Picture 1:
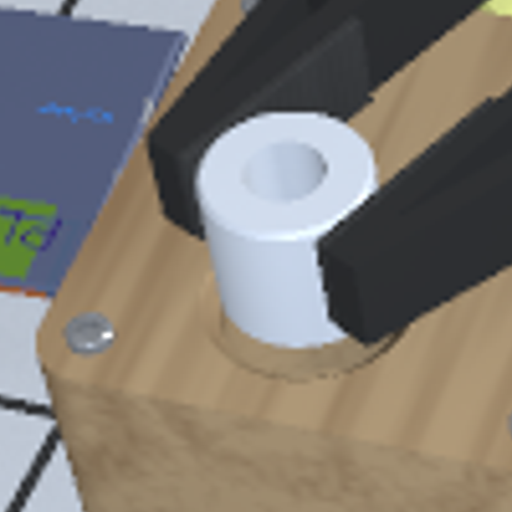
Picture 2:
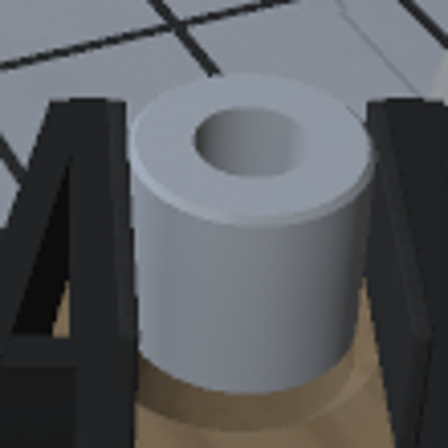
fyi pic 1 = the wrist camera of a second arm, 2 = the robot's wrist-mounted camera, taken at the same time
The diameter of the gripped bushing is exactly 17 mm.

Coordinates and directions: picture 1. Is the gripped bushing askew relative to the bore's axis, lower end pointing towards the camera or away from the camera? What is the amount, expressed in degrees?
0°

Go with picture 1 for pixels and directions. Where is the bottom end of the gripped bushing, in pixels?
(305,281)

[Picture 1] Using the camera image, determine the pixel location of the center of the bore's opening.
(309,296)

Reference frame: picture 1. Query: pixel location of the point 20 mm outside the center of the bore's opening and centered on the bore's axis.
(281,153)

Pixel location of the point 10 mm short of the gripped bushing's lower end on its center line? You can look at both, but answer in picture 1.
(292,211)

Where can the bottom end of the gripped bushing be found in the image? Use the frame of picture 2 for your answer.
(239,312)

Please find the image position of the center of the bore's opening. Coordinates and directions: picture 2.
(231,326)

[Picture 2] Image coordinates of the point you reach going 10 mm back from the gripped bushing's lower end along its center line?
(247,204)

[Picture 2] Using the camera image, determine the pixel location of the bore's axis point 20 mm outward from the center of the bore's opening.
(248,105)

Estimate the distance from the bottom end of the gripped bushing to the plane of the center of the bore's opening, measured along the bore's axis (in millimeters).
1.6

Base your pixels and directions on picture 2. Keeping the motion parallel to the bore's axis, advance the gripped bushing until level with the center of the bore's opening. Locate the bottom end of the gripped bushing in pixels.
(238,328)

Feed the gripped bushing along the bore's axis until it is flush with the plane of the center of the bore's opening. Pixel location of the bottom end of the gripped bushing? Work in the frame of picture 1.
(308,293)

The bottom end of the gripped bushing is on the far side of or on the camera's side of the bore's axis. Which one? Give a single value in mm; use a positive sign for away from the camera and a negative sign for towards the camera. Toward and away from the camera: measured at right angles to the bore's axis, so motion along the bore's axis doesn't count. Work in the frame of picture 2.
-0.2
